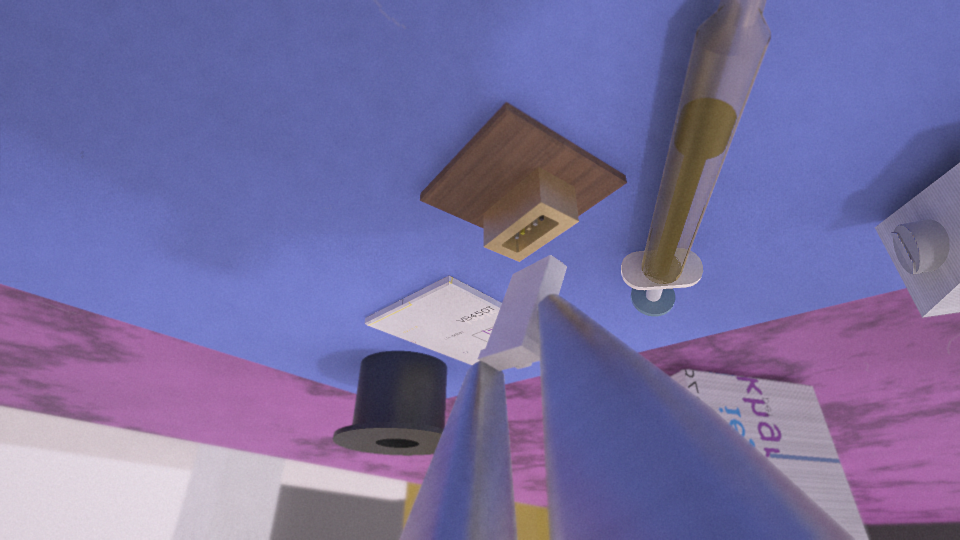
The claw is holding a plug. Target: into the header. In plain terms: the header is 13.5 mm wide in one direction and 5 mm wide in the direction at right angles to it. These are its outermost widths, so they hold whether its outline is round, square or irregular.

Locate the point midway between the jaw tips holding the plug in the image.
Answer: (519, 340)

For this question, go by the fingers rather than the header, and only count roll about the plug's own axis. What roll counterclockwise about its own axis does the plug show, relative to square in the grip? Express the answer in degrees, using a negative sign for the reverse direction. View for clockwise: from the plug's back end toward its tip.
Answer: 0

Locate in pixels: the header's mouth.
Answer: (529, 234)

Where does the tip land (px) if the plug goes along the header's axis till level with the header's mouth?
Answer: (536, 237)

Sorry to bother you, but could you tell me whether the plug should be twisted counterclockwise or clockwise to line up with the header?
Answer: Clockwise

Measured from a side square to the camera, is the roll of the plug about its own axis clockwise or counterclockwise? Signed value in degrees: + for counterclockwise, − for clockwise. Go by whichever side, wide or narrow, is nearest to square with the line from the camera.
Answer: -29

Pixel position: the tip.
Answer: (538, 269)

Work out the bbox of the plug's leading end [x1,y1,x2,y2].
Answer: [512, 253, 568, 284]

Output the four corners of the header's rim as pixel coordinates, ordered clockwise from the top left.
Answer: (500, 245), (542, 214), (560, 223), (517, 253)

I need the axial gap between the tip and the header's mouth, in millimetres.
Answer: 7.9

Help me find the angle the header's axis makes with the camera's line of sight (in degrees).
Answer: 54

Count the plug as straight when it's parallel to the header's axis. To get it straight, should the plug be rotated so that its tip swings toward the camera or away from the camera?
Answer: Toward the camera

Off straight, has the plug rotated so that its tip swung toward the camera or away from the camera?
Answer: Away from the camera

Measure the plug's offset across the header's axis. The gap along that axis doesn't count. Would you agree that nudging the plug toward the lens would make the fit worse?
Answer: No

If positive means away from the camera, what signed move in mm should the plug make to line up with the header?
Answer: -1.3 mm

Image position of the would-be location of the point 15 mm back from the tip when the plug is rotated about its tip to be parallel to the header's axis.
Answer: (543, 338)

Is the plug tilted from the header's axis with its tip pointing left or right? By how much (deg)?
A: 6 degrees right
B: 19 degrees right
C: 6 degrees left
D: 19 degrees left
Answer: B
